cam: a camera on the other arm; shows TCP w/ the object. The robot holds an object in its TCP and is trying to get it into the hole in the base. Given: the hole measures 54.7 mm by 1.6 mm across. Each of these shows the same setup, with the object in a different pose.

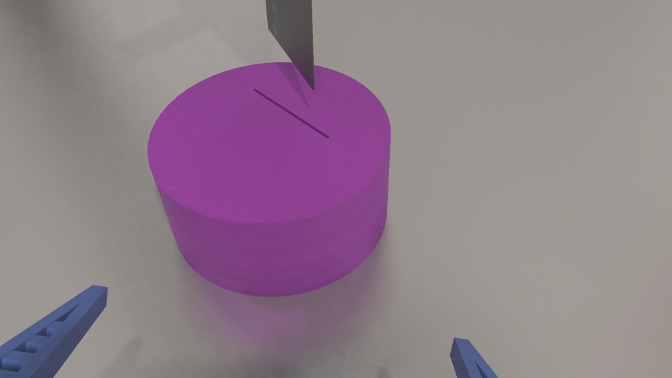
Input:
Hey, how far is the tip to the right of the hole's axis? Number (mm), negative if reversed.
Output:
+3.0
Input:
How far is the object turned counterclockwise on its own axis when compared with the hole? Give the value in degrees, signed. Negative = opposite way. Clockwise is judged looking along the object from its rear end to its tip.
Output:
-19
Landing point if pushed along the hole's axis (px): (293, 93)
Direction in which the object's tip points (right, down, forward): [0.00, 0.67, 0.75]
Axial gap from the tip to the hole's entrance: 20.7 mm

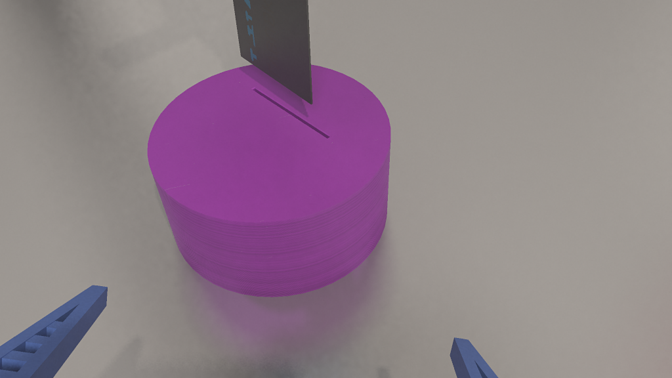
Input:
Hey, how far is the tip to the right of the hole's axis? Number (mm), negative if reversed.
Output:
-5.0
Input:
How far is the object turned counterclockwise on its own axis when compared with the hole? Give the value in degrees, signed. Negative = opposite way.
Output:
-3
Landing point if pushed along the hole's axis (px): (278, 104)
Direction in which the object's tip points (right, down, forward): [0.01, 0.71, 0.71]
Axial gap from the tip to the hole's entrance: 14.8 mm

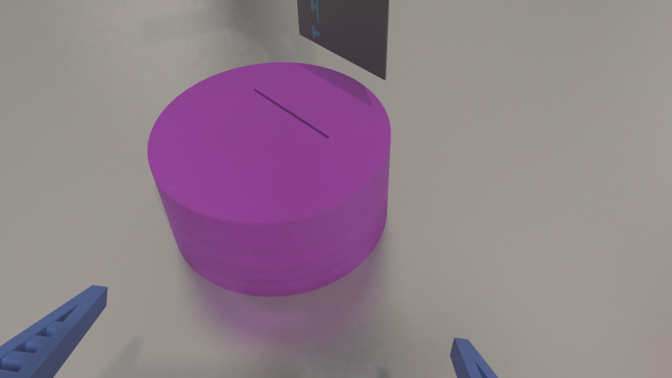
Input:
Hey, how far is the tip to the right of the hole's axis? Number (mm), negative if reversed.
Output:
+25.6
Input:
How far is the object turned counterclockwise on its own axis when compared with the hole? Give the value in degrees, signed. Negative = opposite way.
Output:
0
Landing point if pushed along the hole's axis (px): (341, 106)
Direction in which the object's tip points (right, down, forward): [0.03, 0.70, 0.72]
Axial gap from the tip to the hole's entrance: 28.5 mm

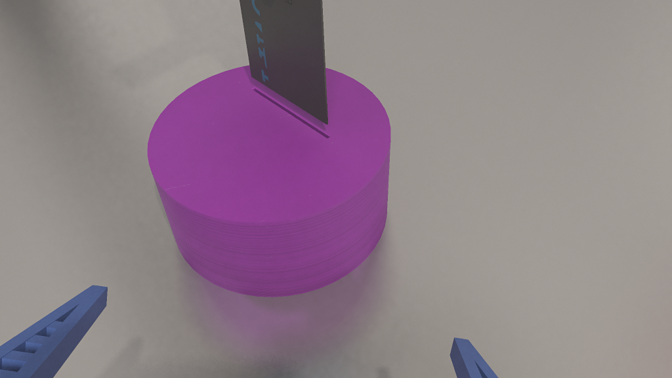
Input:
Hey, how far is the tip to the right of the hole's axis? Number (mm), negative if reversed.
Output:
0.0
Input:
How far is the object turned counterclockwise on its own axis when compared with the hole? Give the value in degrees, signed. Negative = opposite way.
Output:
0
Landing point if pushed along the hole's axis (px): (289, 111)
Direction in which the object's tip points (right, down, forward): [0.03, 0.70, 0.72]
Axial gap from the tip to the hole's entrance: 7.1 mm

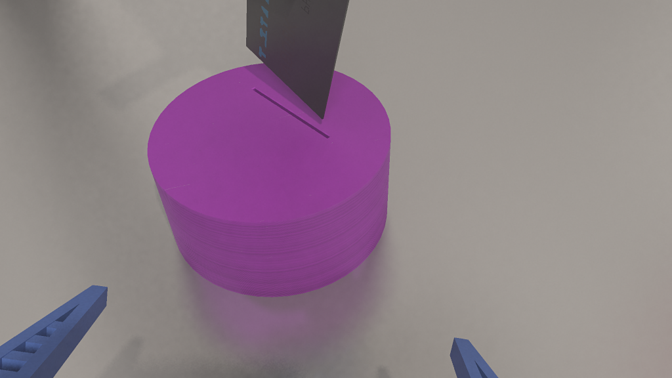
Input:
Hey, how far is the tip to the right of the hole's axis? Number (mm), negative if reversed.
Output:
-1.0
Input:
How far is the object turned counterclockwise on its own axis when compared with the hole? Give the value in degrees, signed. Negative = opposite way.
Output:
0
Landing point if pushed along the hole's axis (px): (286, 106)
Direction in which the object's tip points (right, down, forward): [-0.14, 0.46, 0.88]
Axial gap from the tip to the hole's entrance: 14.6 mm

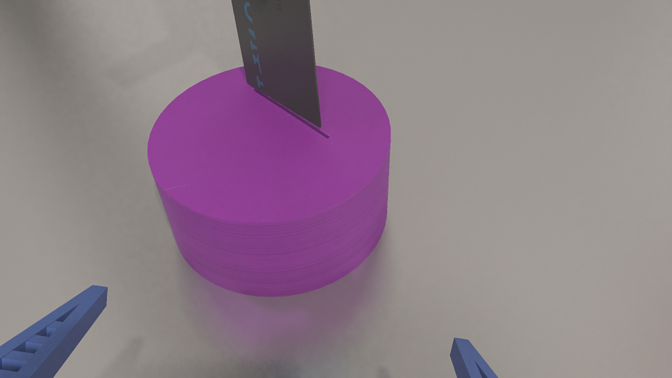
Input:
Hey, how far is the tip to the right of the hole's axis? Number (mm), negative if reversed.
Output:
-2.8
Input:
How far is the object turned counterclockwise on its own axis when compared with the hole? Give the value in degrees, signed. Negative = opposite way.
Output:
0
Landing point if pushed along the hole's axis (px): (282, 107)
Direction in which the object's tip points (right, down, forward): [0.06, 0.71, 0.70]
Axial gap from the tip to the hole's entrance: 1.6 mm
